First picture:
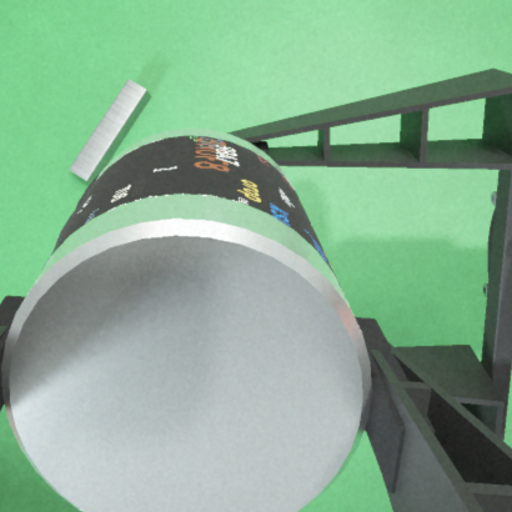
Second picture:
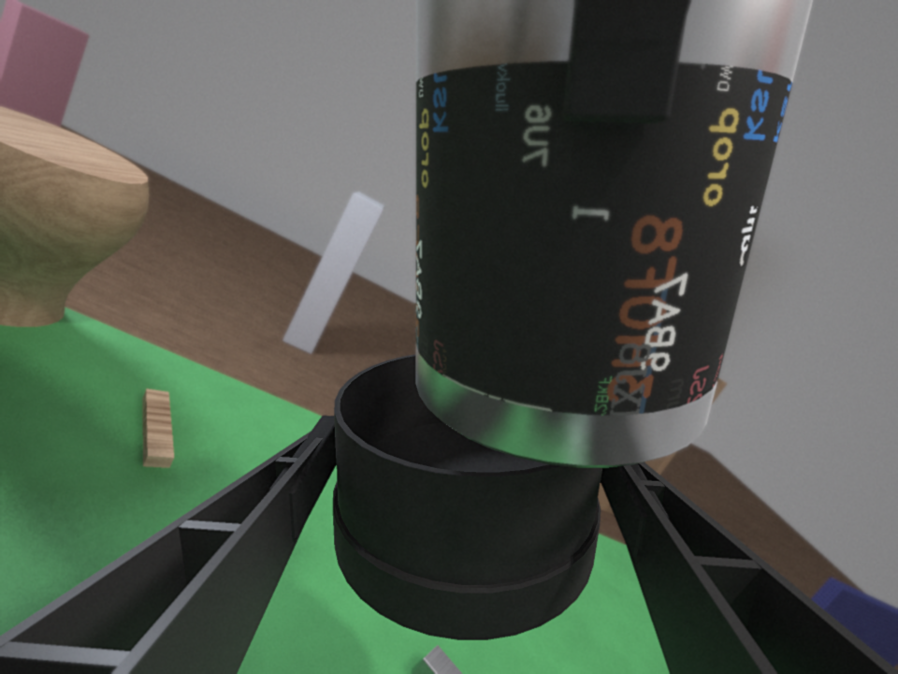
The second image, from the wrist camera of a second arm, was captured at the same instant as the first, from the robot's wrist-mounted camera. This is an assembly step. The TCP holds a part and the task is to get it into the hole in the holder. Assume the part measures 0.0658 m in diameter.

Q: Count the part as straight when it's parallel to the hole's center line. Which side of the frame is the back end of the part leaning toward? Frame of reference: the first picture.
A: Right
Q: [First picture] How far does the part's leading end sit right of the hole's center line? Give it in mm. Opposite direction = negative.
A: 5.9
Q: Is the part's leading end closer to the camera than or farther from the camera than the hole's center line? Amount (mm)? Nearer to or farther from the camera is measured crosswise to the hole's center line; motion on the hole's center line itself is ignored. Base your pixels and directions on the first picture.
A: closer, 22.1 mm
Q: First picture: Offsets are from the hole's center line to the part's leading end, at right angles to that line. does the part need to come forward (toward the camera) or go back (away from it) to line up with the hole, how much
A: back, 22.1 mm
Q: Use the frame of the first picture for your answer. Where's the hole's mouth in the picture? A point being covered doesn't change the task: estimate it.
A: (160, 283)
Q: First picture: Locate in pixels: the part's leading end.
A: (192, 236)
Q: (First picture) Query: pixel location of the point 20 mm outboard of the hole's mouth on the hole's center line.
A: (152, 313)
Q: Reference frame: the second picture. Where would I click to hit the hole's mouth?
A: (470, 397)
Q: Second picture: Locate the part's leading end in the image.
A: (553, 387)
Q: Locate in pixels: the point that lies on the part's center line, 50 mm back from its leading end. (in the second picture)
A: (579, 166)
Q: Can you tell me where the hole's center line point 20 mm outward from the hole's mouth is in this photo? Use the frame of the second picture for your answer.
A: (474, 326)
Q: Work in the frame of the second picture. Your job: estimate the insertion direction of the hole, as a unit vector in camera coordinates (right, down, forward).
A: [-0.04, 0.95, 0.31]
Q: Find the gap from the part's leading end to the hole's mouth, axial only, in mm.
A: 9.5 mm
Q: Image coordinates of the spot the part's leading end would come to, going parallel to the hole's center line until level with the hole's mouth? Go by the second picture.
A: (549, 422)
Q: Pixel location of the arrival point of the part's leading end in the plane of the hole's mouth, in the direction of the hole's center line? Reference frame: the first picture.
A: (194, 225)
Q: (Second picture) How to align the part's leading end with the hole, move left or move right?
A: left
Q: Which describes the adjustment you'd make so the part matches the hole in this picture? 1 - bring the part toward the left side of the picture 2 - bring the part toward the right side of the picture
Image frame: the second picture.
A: 1
